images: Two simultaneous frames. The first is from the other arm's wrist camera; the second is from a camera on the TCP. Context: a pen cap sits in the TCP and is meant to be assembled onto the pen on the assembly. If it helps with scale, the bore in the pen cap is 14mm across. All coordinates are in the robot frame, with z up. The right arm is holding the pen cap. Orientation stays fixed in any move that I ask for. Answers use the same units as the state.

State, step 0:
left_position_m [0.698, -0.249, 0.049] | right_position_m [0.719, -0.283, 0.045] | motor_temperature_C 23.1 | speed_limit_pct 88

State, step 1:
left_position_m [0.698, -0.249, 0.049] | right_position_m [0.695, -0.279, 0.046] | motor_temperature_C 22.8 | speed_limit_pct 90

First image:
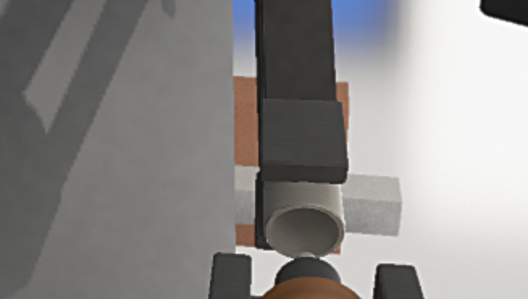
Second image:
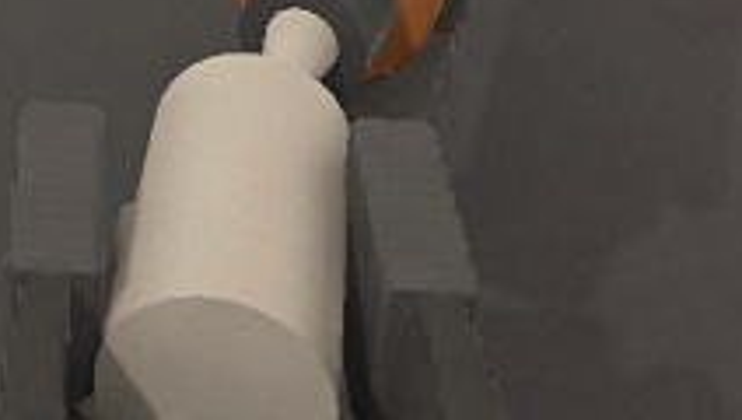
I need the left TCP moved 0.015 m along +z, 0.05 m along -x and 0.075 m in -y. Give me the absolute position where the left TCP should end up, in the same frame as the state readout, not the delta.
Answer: [0.648, -0.324, 0.064]
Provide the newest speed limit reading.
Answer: 90%
